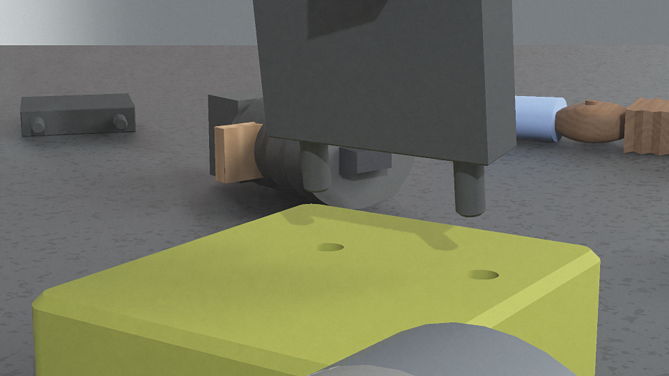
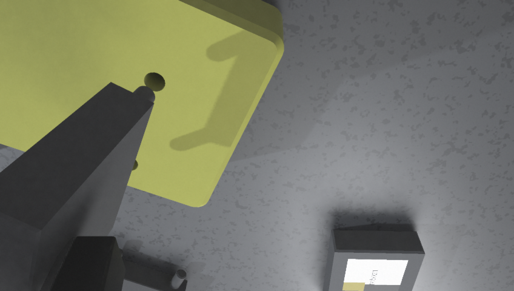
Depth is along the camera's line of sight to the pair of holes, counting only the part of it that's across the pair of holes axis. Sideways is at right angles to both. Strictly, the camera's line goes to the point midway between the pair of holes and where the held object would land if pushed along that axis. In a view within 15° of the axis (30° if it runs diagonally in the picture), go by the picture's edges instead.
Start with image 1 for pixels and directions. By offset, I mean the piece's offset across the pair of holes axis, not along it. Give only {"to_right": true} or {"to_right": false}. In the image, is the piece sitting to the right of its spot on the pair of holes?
{"to_right": false}

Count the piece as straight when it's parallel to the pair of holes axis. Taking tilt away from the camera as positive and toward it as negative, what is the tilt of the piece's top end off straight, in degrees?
-8°

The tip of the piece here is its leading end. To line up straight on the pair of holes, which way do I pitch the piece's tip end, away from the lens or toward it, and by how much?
Toward the lens, 8°

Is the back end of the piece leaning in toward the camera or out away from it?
toward

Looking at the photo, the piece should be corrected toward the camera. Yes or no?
Yes

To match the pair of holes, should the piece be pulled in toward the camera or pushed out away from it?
Pulled in

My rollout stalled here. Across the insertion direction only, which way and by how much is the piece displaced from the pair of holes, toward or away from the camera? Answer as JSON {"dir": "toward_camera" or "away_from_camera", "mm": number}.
{"dir": "away_from_camera", "mm": 1.1}

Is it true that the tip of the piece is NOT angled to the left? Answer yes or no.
yes
